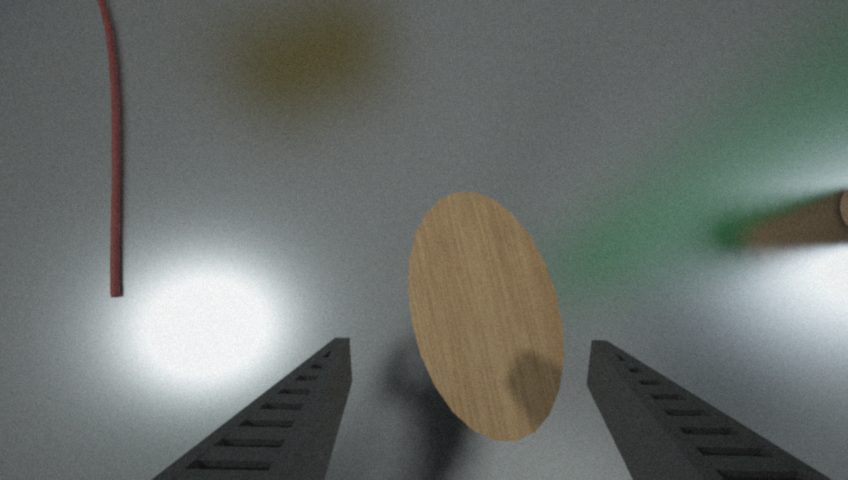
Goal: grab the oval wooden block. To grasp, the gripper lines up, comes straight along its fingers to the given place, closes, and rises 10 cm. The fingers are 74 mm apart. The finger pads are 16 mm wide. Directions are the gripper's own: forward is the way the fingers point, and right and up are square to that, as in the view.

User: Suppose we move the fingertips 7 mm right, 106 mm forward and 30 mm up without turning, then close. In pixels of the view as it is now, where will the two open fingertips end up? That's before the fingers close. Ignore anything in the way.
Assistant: (400, 200) and (539, 200)

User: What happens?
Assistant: It slips out of the fingers as they lift.

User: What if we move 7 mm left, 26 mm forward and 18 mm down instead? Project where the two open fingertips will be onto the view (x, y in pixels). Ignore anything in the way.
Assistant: (348, 362) and (541, 365)

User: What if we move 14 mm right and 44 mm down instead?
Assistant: (398, 474) and (616, 478)

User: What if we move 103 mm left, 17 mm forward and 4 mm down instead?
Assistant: (80, 339) and (281, 341)

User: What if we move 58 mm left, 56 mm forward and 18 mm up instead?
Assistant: (241, 250) and (412, 251)

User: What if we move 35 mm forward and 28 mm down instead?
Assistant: (371, 371) and (552, 373)

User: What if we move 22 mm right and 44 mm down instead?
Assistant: (422, 473) and (642, 477)

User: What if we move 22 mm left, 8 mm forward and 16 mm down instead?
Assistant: (294, 386) and (510, 389)

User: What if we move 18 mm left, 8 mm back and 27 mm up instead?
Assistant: (275, 291) and (542, 293)
